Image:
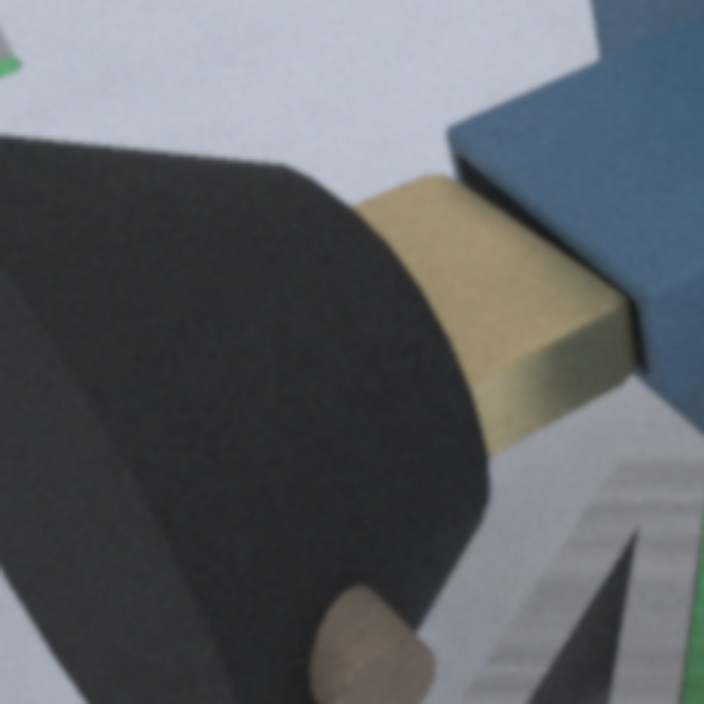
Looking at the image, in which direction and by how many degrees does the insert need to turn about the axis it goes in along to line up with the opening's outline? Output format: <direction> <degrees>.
clockwise 2

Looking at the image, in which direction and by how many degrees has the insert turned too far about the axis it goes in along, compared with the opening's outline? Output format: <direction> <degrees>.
counterclockwise 2

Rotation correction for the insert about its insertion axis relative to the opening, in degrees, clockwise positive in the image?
+2

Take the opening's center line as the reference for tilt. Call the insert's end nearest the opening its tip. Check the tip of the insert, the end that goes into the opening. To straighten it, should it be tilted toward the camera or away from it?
Toward the camera

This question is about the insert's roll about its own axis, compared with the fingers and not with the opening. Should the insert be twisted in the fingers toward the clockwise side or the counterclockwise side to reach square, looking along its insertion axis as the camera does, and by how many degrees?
the counterclockwise side, 26 degrees
